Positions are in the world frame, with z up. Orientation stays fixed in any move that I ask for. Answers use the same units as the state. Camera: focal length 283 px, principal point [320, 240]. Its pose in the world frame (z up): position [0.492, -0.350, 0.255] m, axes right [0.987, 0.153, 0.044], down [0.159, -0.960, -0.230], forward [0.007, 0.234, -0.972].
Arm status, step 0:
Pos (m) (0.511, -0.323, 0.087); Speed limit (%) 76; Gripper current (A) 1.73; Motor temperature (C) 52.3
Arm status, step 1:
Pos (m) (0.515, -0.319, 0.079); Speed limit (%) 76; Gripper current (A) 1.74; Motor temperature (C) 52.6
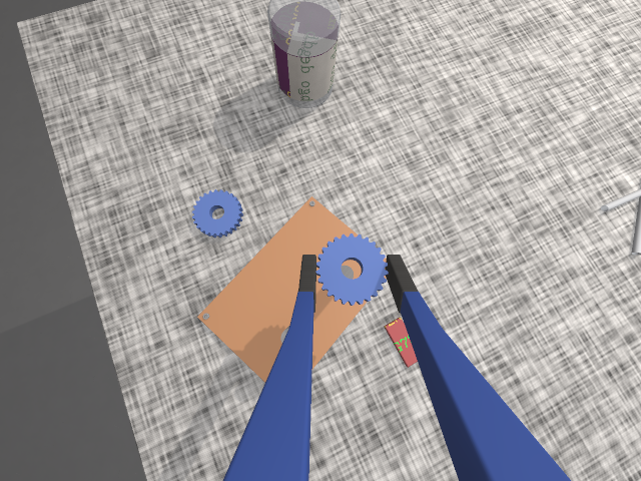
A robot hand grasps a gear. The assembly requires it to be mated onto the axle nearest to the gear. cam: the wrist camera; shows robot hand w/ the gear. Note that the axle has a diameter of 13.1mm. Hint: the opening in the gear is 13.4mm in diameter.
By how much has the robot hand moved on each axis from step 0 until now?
(0.004, 0.004, -0.008)

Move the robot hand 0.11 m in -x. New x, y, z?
(0.405, -0.319, 0.079)
